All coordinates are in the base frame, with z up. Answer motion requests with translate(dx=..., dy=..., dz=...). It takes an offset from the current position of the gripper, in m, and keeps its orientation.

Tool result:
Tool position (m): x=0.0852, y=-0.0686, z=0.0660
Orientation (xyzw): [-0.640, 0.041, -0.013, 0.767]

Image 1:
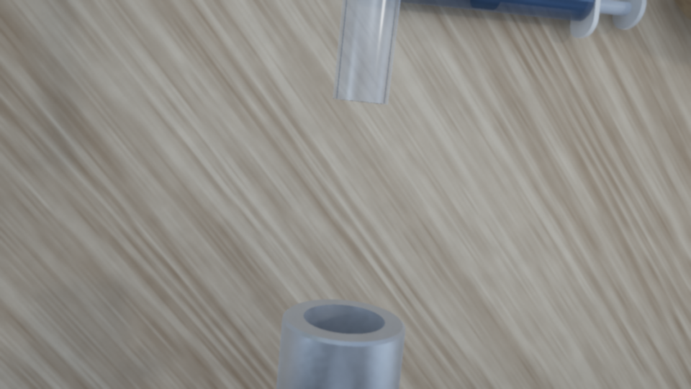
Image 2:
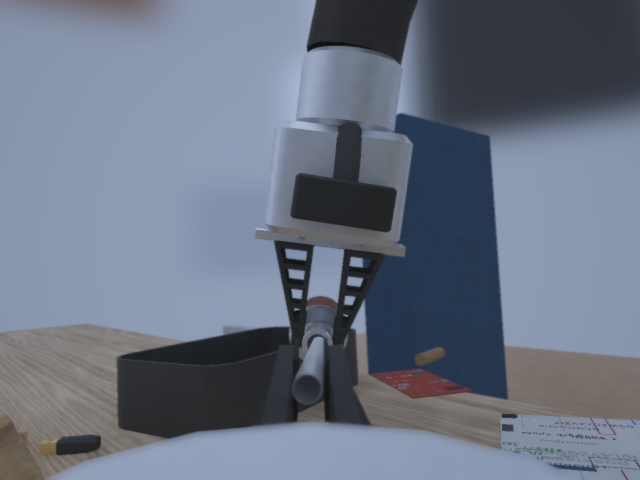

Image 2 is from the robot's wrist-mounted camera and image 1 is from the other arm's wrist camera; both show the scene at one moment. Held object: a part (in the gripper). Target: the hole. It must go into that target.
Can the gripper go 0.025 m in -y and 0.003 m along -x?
translate(dx=-0.0030, dy=-0.0250, dz=0.0000)
